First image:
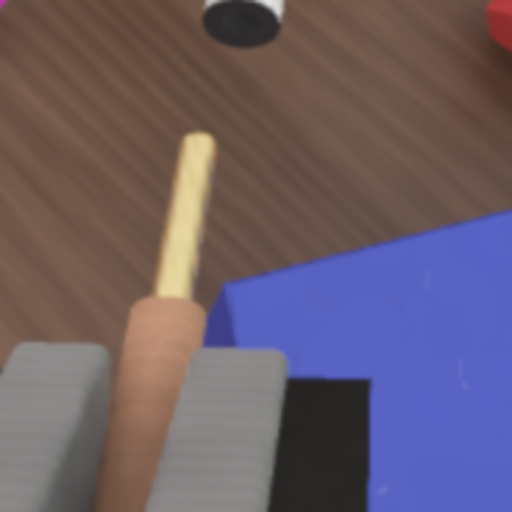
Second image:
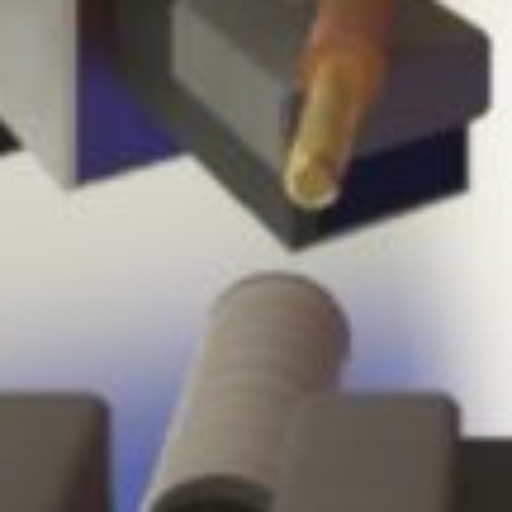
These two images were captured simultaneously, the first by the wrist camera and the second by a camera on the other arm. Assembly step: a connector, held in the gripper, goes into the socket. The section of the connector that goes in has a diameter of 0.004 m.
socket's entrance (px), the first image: (241, 23)
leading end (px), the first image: (200, 140)
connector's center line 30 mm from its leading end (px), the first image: (142, 462)
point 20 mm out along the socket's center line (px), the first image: (216, 179)
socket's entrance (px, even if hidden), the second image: (276, 346)
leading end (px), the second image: (311, 183)
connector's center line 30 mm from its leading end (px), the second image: (359, 15)
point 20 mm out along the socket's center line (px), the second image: (320, 186)
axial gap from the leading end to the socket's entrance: 15.5 mm
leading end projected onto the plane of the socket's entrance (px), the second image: (277, 307)
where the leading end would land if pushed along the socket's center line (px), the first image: (220, 23)
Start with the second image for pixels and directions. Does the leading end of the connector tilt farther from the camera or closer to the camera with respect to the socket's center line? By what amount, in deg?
0 degrees
